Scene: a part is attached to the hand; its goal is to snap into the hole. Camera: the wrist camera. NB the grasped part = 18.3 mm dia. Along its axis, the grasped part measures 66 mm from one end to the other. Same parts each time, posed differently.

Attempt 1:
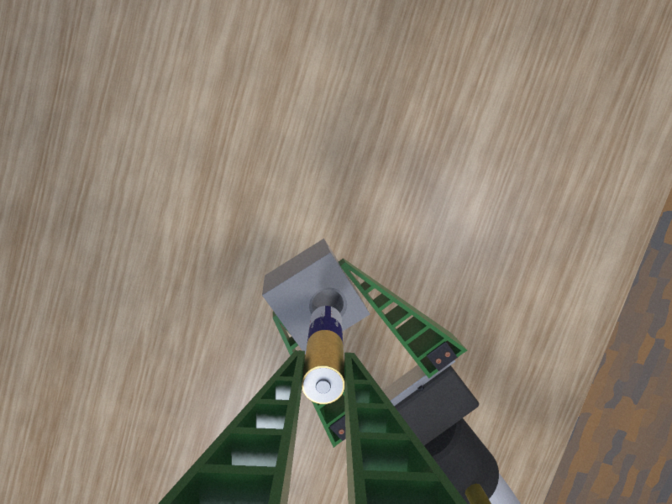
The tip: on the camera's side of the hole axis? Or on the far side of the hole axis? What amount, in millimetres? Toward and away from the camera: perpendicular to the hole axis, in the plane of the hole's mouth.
Camera's side, 1.5 mm

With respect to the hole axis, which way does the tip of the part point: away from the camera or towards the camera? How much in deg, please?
Away, 2 deg

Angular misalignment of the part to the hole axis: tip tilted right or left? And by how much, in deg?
Right, 7 deg
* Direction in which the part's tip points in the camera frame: [0.00, -0.25, 0.97]

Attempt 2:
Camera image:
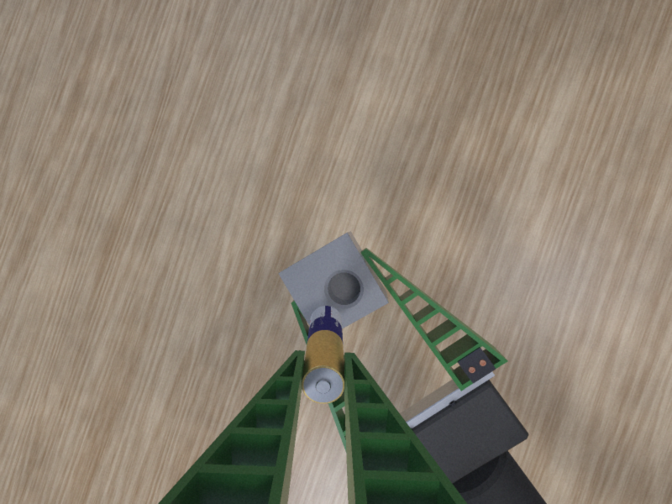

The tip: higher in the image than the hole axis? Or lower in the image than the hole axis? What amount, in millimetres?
Lower, 15.5 mm

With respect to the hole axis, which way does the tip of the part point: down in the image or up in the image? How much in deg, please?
Up, 10 deg

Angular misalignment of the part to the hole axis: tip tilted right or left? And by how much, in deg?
Left, 6 deg
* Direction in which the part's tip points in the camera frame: [0.00, -0.25, 0.97]
